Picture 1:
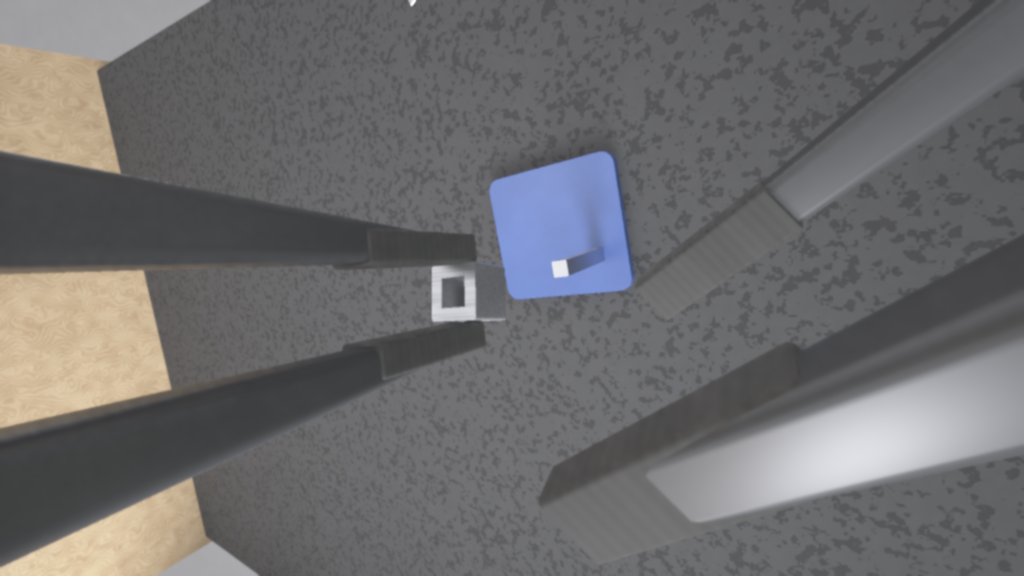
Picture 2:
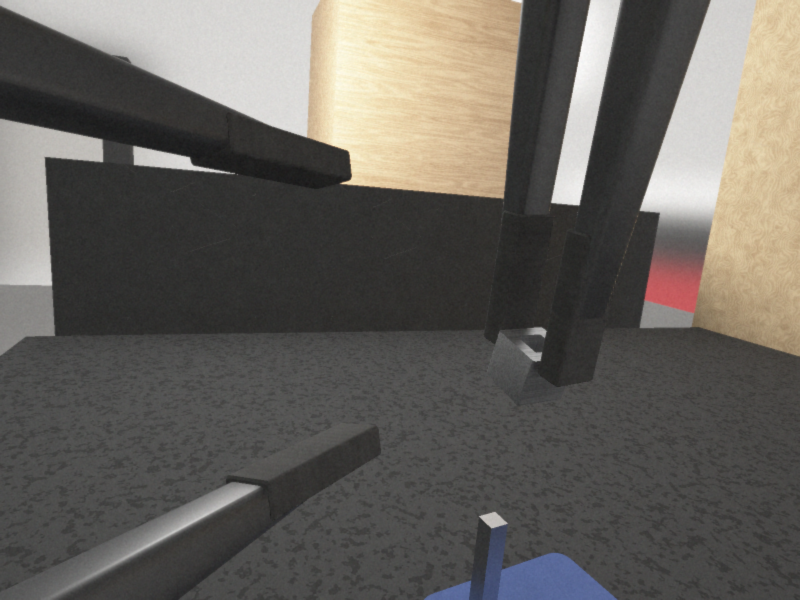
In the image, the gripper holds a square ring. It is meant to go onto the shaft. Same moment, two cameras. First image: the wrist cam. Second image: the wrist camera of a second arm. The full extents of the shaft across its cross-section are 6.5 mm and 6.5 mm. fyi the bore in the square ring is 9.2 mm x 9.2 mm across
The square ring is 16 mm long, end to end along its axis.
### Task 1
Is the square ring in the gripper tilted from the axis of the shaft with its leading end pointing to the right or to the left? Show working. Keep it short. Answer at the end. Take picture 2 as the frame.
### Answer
Leading end at (522, 386)
10 mm back along its center line: (532, 359)
If it were straight, that would be at (526, 355)
The difference has a component of 5.8 px to the right
At about 3.41 px/mm, that's 5.8 / 3.41 = 1.7 mm
Its tail end leans asin(1.7 / 10) = 10° that way, so its leading end points to the left
Final answer: Left

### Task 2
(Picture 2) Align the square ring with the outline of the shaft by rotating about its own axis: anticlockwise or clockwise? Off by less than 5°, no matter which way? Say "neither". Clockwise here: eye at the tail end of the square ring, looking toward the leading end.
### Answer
neither

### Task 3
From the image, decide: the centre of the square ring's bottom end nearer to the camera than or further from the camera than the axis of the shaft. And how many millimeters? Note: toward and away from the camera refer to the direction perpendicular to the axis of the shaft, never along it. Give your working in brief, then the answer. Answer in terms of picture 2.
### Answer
Picture 2: leading end at (522, 386), shaft at (493, 519)
Picture 1: leading end at (484, 294), shaft at (560, 268)
Let g be the gap along the axis, d the offset away from picture 2's camera, and s the offset to the right in picture 2
s ≈ 3.6 mm
In picture 2 it looks 39.6 mm out along the axis: 0.83 g + 0.55 d - 0.01 s = 39.6
In picture 1 it looks -0.7 mm across the axis (down is positive): 0.57 d - 0.82 s = -0.7
Solving: g = 45.1 mm, d = 4.0 mm
Final answer: Further, 4.0 mm

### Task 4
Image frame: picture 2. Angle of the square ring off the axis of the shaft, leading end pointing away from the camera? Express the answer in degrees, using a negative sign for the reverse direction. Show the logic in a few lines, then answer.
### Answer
Leading end at (522, 386)
10 mm back along its center line: (532, 359)
If it were straight, that would be at (526, 355)
The difference has a component of 1.8 px nearer to the camera
At about 0.91 px/mm, that's 1.8 / 0.91 = 2.0 mm
Its tail end leans asin(2.0 / 10) = 12° that way, so its leading end points further from the camera
Final answer: 12

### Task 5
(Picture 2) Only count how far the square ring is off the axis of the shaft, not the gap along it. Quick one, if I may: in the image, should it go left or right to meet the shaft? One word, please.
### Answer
left

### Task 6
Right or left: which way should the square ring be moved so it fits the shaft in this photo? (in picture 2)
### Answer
left
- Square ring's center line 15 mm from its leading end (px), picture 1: (454, 292)
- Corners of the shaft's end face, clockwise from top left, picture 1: (551, 261), (565, 259), (568, 275), (554, 277)
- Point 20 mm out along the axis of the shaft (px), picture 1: (535, 278)
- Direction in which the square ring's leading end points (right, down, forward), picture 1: [0.55, 0.06, 0.83]
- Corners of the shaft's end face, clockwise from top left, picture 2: (479, 516), (495, 511), (507, 523), (491, 528)
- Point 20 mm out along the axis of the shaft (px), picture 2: (500, 463)
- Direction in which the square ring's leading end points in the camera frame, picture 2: [-0.19, 0.89, 0.42]
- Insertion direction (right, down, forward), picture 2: [-0.08, 0.98, 0.19]
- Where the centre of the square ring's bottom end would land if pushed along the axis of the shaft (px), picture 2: (505, 515)
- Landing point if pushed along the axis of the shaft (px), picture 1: (548, 271)

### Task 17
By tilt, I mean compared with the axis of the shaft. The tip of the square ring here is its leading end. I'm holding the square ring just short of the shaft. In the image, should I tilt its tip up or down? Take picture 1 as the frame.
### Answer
Up
